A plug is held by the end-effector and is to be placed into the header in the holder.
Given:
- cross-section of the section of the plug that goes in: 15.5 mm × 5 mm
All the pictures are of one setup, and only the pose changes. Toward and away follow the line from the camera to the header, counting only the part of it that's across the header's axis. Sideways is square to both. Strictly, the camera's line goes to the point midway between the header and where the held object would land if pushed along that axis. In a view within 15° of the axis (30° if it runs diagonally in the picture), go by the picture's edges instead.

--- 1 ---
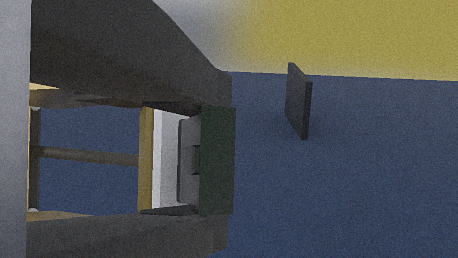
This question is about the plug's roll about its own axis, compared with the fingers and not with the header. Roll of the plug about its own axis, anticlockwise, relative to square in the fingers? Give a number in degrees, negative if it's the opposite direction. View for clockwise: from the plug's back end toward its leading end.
0.0
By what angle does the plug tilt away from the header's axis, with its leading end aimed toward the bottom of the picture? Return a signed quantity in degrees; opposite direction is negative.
0.0
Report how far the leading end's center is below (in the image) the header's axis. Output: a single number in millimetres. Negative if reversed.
0
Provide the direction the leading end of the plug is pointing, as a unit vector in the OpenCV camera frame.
[-0.41, -0.03, 0.91]

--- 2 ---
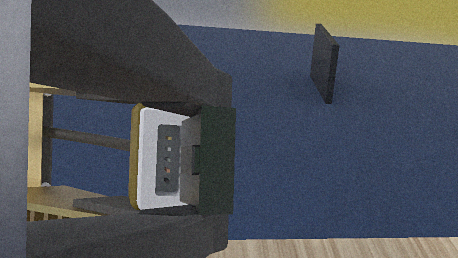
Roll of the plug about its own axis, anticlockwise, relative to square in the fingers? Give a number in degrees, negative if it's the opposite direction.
0.0
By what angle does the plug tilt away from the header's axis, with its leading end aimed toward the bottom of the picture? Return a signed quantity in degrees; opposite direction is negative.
+4.5
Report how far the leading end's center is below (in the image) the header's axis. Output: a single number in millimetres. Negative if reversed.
-1
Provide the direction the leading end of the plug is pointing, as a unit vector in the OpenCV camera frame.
[-0.41, -0.03, 0.91]

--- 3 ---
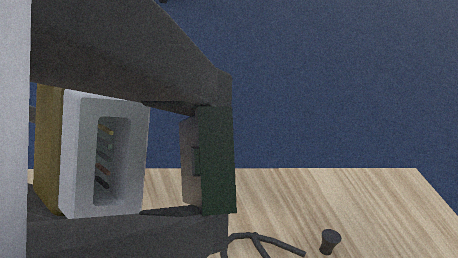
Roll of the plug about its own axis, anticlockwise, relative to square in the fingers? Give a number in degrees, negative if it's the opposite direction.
+4.2
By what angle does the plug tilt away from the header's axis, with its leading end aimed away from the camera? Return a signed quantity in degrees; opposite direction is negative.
+20.3
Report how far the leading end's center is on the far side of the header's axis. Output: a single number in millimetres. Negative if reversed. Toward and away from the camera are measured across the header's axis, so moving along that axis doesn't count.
+12
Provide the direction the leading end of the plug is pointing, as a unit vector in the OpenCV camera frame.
[-0.41, -0.03, 0.91]

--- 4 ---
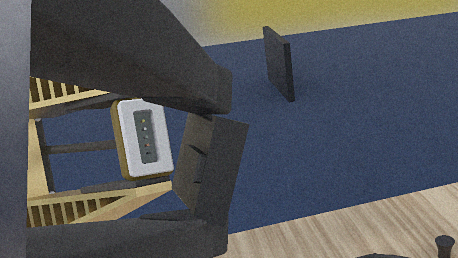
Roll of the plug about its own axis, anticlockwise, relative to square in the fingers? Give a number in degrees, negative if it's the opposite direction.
-8.7
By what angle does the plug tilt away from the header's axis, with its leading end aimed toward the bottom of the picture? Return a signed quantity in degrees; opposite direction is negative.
-10.8
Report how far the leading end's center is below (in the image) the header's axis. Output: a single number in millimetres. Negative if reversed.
+6
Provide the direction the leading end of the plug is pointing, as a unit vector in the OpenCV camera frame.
[-0.43, -0.22, 0.87]

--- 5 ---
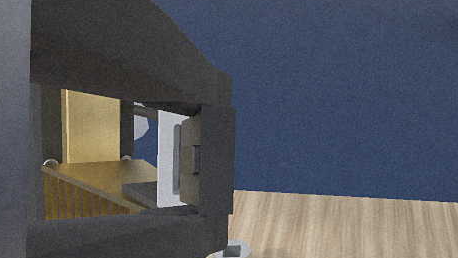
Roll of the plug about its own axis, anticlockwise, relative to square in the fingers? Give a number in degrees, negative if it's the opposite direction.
0.0
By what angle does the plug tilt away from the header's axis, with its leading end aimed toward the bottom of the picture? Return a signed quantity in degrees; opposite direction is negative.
+10.0
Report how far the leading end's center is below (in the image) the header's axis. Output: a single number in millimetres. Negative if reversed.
-3
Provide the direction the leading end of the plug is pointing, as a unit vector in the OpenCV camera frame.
[-0.41, -0.03, 0.91]

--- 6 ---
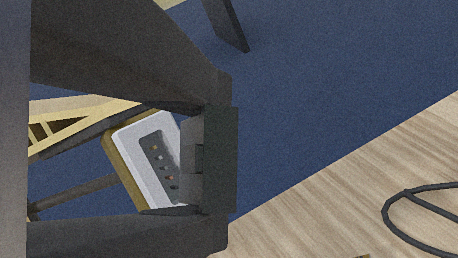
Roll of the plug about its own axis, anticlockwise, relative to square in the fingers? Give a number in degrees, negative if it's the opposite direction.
0.0
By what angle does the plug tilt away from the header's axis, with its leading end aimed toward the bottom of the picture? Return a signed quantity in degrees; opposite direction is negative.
+0.1
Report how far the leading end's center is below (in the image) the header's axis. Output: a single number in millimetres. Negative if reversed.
-1
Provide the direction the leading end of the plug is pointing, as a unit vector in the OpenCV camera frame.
[-0.44, -0.01, 0.90]

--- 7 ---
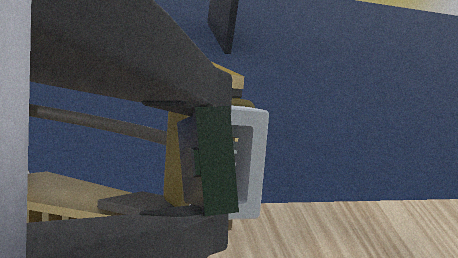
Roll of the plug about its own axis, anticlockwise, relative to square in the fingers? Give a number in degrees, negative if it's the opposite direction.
+6.7
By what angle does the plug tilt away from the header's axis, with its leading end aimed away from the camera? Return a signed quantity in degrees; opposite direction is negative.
+11.8
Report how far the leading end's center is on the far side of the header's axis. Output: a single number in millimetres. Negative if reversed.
-10
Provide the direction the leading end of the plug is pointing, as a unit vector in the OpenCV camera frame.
[-0.41, -0.03, 0.91]

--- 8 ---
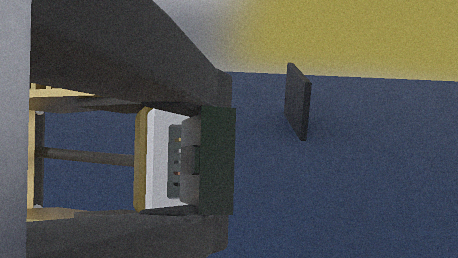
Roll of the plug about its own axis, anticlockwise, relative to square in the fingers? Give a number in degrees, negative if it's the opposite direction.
0.0
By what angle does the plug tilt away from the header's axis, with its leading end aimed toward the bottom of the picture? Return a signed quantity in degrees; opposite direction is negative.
-0.1
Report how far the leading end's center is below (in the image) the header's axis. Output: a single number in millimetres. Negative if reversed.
0
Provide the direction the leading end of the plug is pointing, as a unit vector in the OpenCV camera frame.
[-0.41, -0.03, 0.91]
